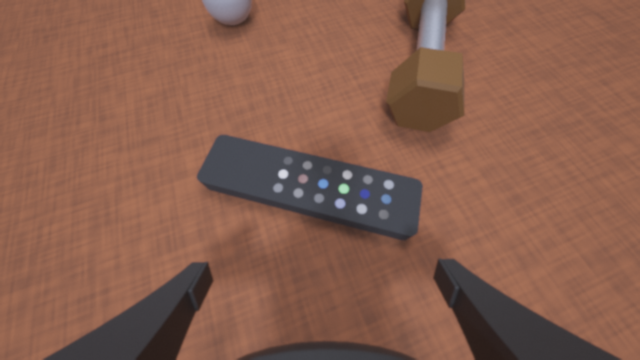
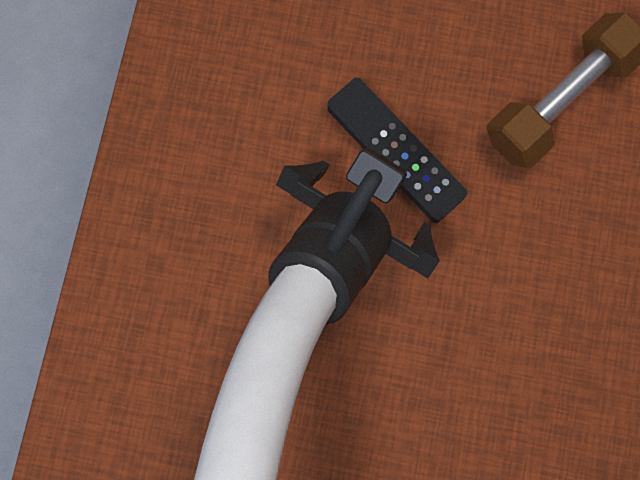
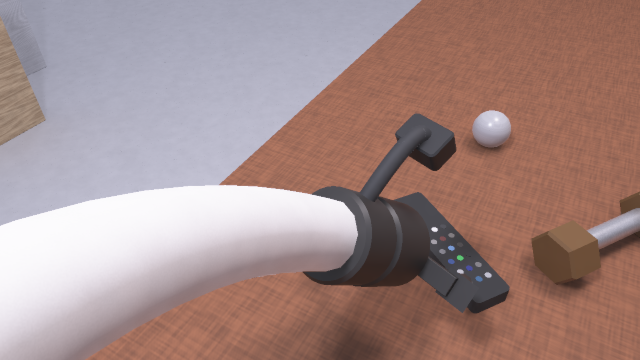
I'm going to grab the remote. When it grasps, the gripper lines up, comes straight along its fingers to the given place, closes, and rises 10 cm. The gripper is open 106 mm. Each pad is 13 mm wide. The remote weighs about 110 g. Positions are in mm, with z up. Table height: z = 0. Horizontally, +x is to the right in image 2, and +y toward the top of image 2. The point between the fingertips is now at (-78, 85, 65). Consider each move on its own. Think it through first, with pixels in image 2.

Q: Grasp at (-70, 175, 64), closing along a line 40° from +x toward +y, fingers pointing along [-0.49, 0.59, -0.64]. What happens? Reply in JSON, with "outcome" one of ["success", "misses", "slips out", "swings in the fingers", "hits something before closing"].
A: Open fingertips: (339, 141) and (422, 74)
Their height above the table: 64 mm
Way in: clear.
Between the pads: nothing. They close 54 mm to the side of it.
Answer: {"outcome": "misses"}

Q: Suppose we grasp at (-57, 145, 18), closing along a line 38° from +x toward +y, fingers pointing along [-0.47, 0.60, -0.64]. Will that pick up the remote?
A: Open fingertips: (351, 180) and (431, 119)
Their height above the table: 18 mm
Way in: clear.
The fingers overlap it by 8 mm from their tips.
Width at the pads: 44 mm
Once gripped, the pads press on it head-on.
Weight: about 110 g
Center of mass: (396, 150)
The pads can hold that.
Answer: Yes.

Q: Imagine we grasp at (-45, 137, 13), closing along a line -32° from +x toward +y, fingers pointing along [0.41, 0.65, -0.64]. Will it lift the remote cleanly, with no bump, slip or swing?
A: Open fingertips: (358, 131) and (446, 184)
Their height above the table: 13 mm
Way in: a finger hits the remote at (440, 196).
Answer: No.

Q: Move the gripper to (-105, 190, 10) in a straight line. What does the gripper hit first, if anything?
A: Path of the gripper's tip: (374, 197) to (344, 110)
Height above the table: 65 mm to 10 mm
After 93 mm, a finger hits the remote at (393, 160).
Answer: The remote

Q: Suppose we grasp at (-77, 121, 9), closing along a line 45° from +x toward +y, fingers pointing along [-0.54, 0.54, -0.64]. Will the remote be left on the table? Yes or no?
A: Open fingertips: (335, 210) and (406, 139)
Their height above the table: 9 mm
Way in: a finger hits the remote at (422, 149).
Answer: Yes

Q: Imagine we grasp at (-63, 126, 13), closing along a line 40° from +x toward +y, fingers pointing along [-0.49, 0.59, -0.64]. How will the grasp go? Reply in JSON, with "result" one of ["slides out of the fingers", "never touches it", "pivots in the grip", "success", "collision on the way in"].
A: Open fingertips: (345, 200) and (424, 137)
Their height above the table: 13 mm
Way in: clear.
The fingers overlap it by 16 mm from their tips.
Width at the pads: 46 mm
Once gripped, the pads press on it about 10° from head-on.
Weight: about 110 g
Center of mass: (396, 150)
The pads can hold that.
Answer: {"result": "success"}
